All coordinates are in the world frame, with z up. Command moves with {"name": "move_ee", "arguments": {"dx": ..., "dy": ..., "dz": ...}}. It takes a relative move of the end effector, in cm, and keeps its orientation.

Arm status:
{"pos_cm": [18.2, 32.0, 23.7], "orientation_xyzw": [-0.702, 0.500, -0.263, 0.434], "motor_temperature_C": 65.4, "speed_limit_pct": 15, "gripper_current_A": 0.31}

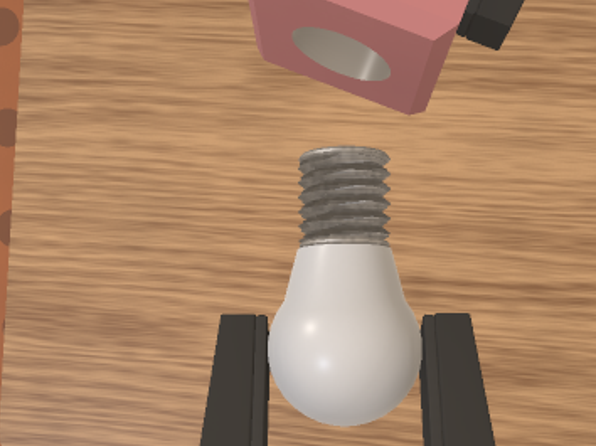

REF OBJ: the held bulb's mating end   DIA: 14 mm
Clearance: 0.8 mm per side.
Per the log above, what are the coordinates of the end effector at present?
[18.2, 32.0, 23.7]
